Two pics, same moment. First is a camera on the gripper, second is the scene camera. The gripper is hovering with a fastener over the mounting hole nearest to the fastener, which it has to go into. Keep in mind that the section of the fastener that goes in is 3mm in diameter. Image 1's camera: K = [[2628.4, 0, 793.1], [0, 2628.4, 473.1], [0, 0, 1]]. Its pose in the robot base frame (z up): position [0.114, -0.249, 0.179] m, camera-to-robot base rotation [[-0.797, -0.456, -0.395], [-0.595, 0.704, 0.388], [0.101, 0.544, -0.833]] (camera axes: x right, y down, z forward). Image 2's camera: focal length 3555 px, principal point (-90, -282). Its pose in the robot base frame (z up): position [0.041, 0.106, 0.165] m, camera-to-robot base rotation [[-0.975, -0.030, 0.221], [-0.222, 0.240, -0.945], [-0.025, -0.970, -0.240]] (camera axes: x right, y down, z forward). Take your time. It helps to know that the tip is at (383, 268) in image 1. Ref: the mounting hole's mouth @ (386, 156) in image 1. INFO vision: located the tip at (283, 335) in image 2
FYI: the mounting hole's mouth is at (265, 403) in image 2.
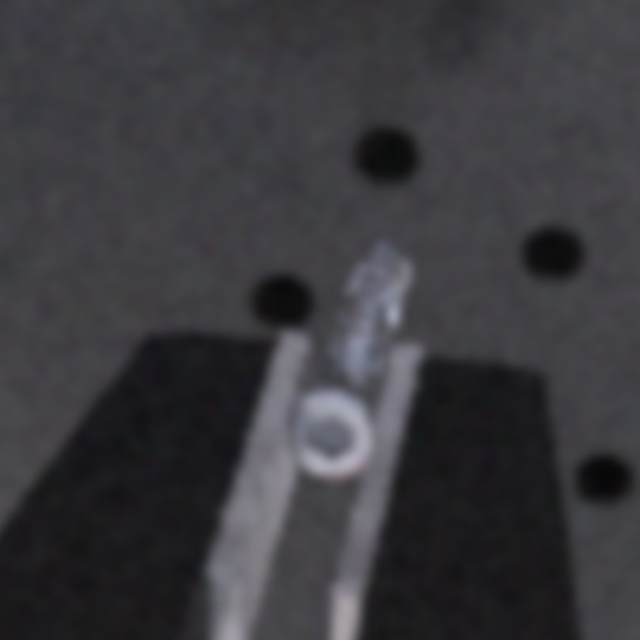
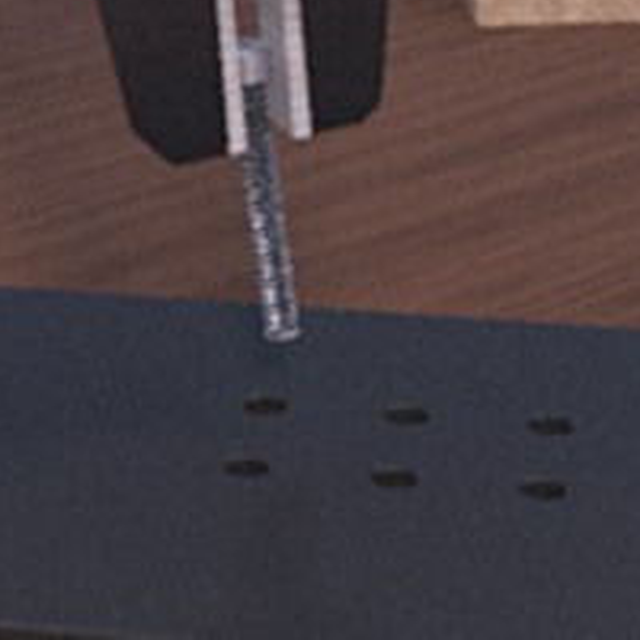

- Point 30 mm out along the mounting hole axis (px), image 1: (370, 409)
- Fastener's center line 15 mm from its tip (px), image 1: (355, 359)
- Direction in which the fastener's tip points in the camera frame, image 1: [-0.04, -0.40, 0.91]
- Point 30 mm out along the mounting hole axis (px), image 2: (265, 83)
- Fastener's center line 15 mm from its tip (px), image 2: (260, 168)
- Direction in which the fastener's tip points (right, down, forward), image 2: [0.15, 0.98, 0.12]
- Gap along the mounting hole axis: 8.0 mm
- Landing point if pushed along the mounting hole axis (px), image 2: (283, 419)
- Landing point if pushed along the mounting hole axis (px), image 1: (387, 207)
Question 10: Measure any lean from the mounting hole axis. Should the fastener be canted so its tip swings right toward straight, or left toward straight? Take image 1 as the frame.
Left
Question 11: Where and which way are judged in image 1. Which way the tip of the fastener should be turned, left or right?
It should be turned to the left.
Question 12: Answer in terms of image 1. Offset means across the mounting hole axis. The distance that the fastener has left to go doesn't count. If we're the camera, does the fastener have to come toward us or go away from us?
toward us
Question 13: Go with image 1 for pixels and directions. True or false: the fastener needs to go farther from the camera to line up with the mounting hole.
False
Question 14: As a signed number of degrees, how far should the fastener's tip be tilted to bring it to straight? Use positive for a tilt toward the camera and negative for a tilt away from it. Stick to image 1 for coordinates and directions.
+9°
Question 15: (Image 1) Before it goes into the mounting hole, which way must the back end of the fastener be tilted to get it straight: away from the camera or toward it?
The back end must be tilted 9° away from the camera.
